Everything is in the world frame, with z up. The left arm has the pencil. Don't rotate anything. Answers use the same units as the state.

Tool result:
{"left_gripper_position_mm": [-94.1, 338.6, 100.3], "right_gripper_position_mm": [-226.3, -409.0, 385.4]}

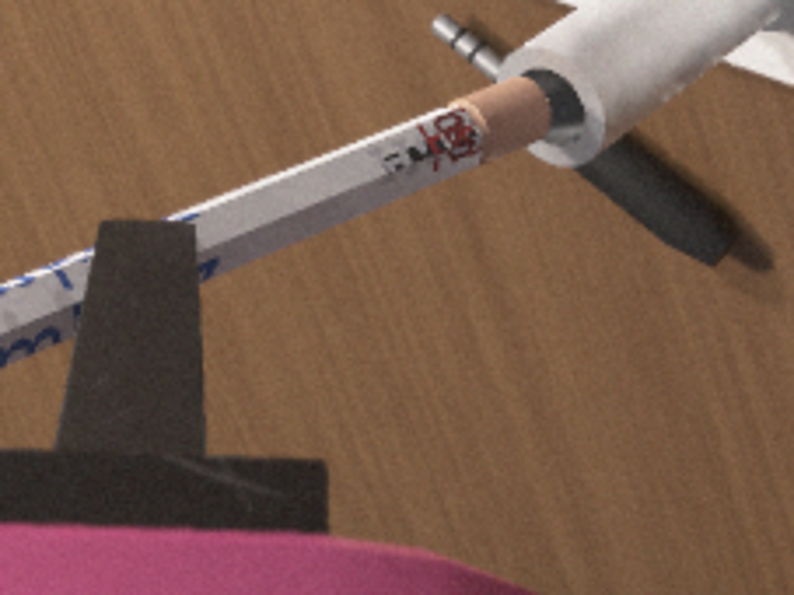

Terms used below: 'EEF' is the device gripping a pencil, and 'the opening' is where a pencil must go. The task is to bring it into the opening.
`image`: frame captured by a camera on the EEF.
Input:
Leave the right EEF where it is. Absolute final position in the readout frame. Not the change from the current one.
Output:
[-226.3, -409.0, 385.4]
